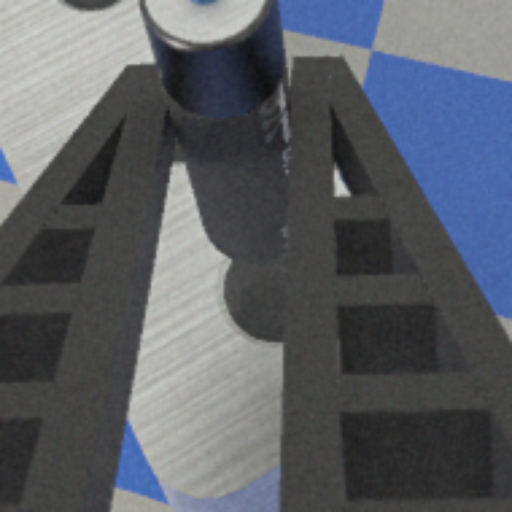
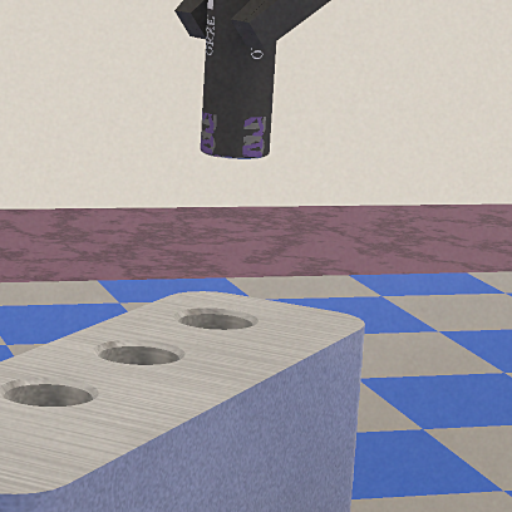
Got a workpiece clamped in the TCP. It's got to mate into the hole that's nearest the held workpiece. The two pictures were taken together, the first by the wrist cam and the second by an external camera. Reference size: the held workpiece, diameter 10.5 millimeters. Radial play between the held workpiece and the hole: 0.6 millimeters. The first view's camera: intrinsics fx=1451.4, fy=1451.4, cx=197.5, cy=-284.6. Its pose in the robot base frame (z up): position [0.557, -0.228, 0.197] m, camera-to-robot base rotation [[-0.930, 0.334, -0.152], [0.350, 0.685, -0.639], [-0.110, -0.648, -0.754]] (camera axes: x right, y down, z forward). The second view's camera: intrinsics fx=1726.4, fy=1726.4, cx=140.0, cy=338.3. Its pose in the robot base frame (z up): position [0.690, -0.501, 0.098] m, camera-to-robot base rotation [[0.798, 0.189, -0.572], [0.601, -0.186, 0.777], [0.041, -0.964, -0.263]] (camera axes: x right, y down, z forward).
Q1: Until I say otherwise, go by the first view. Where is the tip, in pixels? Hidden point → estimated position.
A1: [254, 211]
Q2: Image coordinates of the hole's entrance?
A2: [274, 286]
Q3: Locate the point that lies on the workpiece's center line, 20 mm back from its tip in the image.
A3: [235, 123]
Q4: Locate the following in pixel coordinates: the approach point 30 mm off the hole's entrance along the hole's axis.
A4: [252, 177]
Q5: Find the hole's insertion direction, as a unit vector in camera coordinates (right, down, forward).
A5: [0.11, 0.65, 0.75]
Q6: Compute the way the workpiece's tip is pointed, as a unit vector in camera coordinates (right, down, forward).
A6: [0.11, 0.65, 0.75]
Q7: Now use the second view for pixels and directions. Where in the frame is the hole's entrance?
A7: [215, 318]
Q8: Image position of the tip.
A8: [234, 153]
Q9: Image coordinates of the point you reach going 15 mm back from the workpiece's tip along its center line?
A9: [240, 54]
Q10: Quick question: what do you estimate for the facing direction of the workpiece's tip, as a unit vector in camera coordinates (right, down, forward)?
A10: [-0.04, 0.96, 0.26]
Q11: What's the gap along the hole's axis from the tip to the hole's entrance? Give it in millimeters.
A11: 26 mm
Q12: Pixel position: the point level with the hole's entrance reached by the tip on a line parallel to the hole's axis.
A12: [225, 317]
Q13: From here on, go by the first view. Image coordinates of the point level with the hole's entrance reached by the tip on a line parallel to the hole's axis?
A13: [272, 301]
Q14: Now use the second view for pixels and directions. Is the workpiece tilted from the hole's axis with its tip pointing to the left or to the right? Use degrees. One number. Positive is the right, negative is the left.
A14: 0
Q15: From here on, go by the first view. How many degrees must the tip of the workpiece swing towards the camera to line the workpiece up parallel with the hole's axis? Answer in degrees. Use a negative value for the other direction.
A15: 0
